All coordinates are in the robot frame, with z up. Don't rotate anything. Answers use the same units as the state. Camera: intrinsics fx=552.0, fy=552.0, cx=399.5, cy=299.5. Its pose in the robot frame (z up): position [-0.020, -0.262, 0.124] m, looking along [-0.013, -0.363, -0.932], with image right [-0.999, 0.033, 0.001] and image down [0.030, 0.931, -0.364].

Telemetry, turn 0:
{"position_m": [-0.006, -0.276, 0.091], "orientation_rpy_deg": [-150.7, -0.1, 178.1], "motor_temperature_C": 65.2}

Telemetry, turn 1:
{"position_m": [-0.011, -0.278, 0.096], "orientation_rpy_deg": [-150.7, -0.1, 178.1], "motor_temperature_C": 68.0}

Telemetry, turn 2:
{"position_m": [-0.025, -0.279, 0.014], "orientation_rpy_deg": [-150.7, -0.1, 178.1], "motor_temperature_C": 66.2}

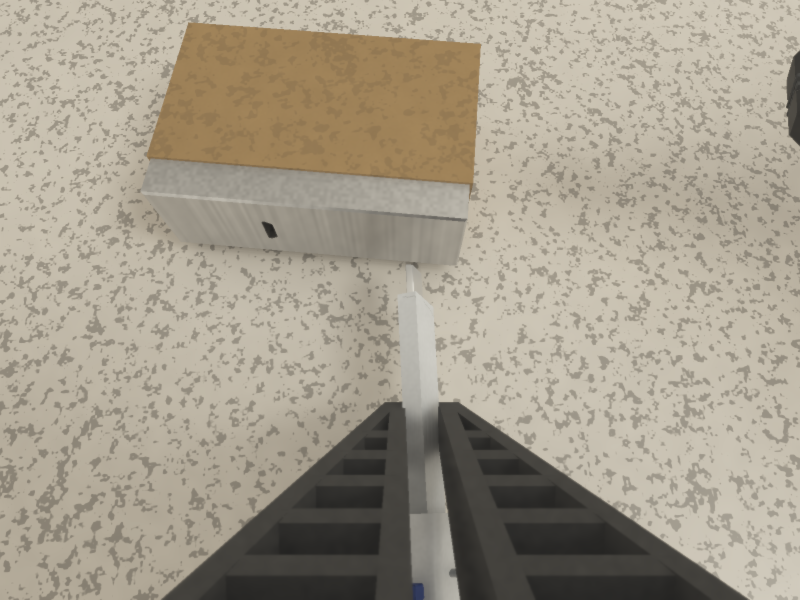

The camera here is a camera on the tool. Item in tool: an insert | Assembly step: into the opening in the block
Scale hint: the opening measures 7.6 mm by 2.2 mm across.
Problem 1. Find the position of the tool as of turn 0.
[-0.006, -0.276, 0.091]
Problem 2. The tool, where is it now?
[-0.025, -0.279, 0.014]
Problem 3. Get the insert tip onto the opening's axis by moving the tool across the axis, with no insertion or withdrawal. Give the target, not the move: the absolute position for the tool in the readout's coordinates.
[0.008, -0.283, 0.013]
